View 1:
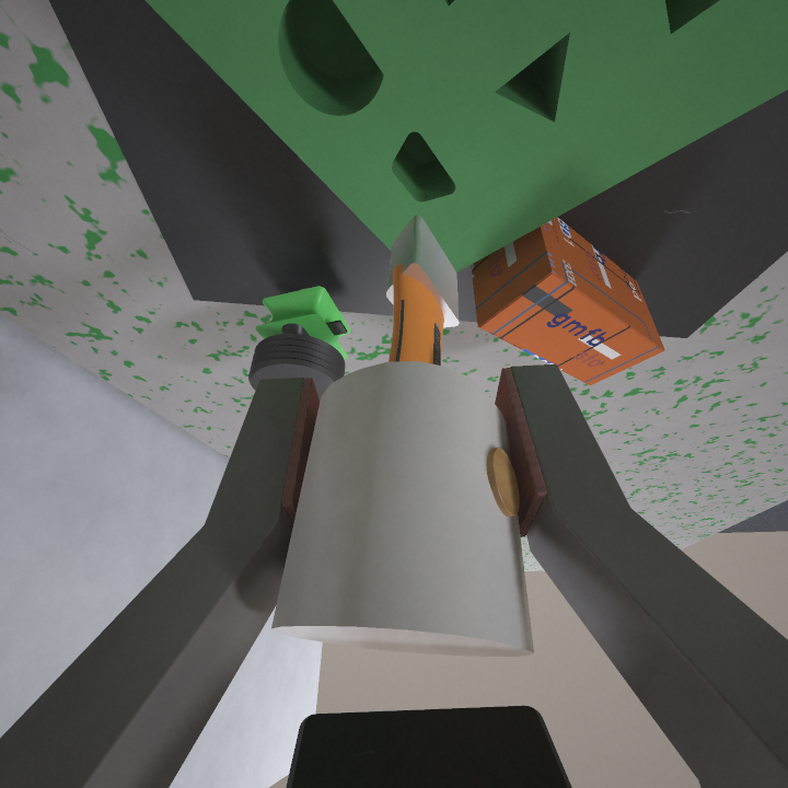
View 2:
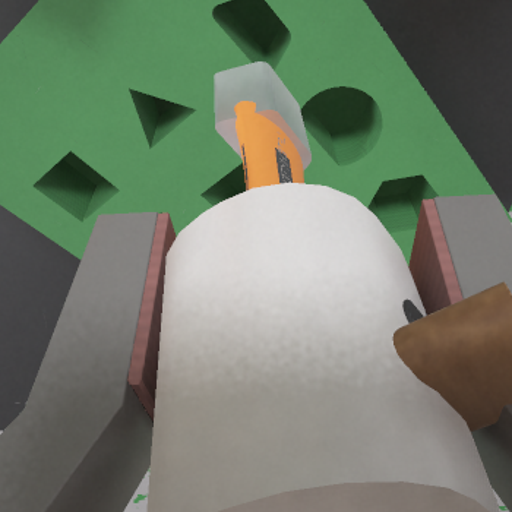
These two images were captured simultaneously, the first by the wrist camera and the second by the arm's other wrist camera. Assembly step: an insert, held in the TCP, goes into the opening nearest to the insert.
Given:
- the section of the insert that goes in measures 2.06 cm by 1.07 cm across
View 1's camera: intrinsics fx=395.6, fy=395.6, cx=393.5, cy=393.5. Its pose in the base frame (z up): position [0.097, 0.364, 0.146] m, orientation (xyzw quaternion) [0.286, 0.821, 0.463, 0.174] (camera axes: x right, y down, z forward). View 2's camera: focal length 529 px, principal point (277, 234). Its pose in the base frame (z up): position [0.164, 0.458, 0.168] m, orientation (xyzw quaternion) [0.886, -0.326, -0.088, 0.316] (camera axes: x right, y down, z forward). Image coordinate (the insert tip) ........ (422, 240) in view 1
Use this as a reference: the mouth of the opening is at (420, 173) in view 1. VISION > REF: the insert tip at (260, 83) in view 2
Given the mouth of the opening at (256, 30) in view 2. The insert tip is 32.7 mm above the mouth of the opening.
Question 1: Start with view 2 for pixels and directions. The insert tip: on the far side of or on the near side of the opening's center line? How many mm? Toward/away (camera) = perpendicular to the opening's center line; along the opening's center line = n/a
far side, 1.0 mm
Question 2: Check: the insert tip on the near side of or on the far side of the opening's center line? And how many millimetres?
far side, 1.0 mm
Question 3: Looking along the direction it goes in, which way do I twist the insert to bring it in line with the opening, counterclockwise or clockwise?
Twist it 5° counterclockwise.
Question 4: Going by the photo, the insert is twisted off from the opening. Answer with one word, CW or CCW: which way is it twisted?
CW
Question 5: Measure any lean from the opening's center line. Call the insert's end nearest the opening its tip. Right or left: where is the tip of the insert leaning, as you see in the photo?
left
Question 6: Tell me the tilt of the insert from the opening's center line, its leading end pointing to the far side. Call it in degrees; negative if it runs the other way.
-5
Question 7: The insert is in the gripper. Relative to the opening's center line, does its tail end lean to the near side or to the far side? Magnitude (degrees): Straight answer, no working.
far side, 5 degrees
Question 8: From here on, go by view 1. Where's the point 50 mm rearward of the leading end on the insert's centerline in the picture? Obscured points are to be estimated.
(416, 391)
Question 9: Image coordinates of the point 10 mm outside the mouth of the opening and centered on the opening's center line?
(421, 193)
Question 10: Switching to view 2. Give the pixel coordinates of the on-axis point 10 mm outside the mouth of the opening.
(257, 43)
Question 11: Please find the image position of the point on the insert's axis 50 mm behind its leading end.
(285, 244)
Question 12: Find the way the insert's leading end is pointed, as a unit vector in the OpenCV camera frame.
[-0.10, -0.69, 0.72]
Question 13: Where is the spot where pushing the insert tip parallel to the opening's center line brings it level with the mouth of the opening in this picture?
(257, 34)
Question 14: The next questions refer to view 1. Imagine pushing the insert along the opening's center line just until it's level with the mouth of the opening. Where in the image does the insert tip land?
(420, 170)
